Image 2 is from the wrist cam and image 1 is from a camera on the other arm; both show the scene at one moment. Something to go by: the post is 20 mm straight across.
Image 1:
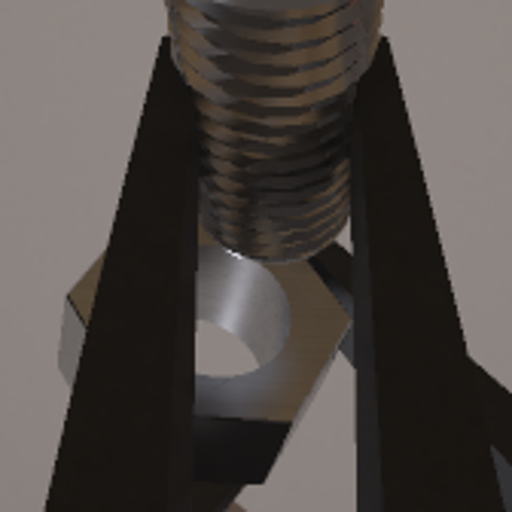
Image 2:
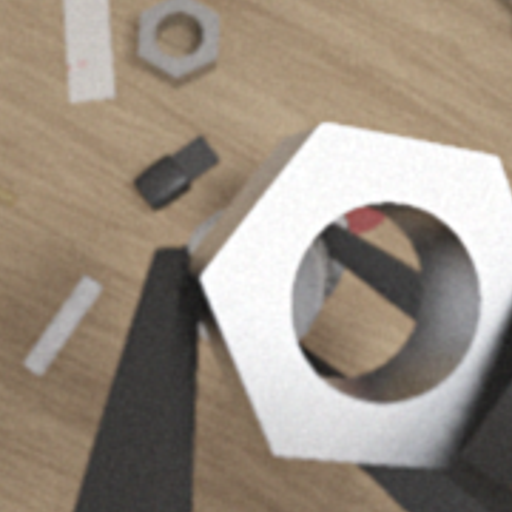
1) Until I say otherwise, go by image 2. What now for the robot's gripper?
Tilt the held item's back end 17.8° left and 2.4° toward the bottom of the picture, pivoting on its leading end. Shift the held item 11.9 mm left and 0.6 mm toward the bottom of the picture. Then push it straight on.

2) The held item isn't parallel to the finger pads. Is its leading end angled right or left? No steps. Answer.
left
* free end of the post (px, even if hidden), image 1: (273, 193)
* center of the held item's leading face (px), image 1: (212, 308)
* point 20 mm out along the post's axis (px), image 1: (274, 265)
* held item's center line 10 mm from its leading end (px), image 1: (199, 350)
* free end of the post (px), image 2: (249, 283)
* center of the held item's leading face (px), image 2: (339, 290)
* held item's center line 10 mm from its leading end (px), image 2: (366, 297)
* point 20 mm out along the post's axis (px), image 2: (228, 303)
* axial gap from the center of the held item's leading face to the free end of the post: 13.5 mm
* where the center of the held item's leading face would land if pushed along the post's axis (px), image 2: (341, 278)
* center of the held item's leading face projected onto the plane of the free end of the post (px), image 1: (206, 261)
